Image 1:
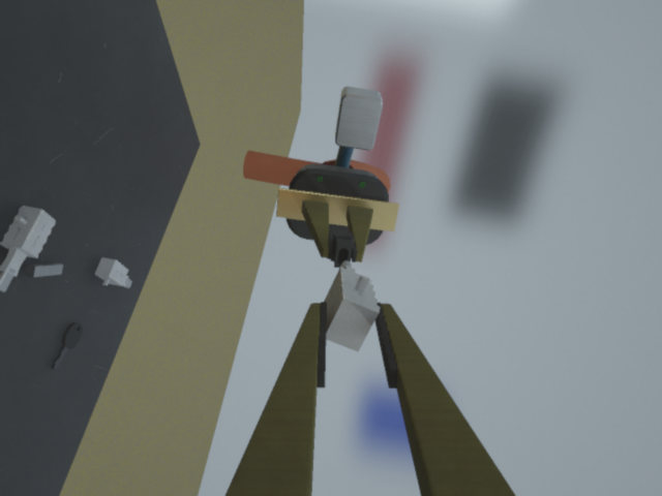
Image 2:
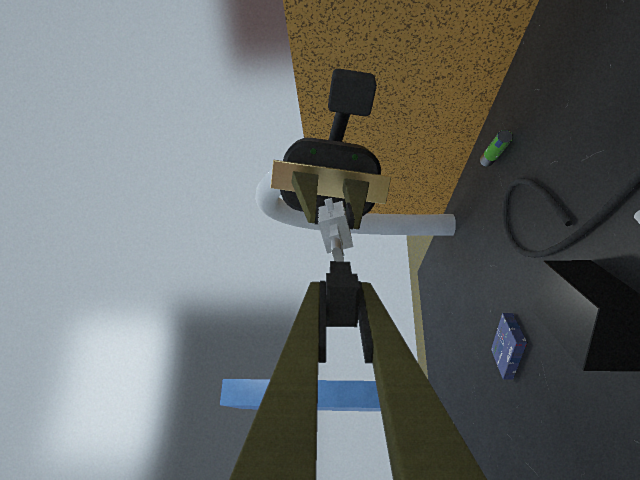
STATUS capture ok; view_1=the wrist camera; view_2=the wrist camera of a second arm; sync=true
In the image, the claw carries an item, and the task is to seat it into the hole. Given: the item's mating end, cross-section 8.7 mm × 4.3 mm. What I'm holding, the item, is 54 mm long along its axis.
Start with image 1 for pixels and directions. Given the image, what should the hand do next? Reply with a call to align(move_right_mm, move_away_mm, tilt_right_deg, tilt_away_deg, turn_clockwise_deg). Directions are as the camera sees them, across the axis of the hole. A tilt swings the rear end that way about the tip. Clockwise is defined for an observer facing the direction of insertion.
align(0.0, 0.1, 0, 0, -16)
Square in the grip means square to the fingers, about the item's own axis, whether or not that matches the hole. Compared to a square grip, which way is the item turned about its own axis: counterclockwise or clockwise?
Clockwise
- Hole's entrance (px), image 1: (343, 257)
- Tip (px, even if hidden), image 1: (344, 269)
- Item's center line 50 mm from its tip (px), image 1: (350, 320)
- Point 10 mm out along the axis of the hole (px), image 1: (343, 263)
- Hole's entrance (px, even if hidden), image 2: (339, 275)
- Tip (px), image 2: (337, 256)
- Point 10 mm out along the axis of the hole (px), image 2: (338, 264)
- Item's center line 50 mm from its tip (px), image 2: (334, 219)
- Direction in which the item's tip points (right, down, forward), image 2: [-0.01, 0.36, -0.93]
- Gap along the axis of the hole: 18.1 mm
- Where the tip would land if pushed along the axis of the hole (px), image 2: (339, 275)
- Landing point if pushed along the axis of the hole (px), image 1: (343, 256)
